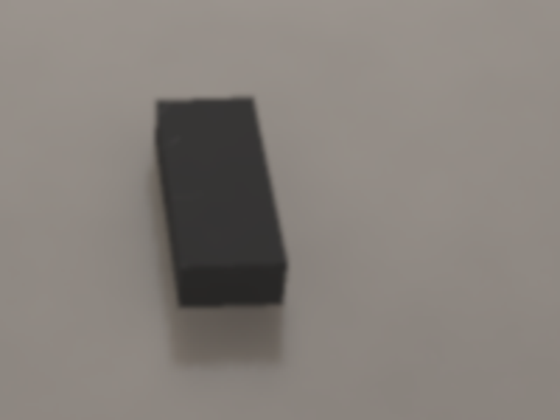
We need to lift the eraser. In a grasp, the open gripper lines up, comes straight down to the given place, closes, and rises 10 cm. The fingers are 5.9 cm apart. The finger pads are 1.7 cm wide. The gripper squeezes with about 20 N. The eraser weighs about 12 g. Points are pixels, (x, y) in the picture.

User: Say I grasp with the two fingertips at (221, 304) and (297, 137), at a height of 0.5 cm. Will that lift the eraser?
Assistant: No
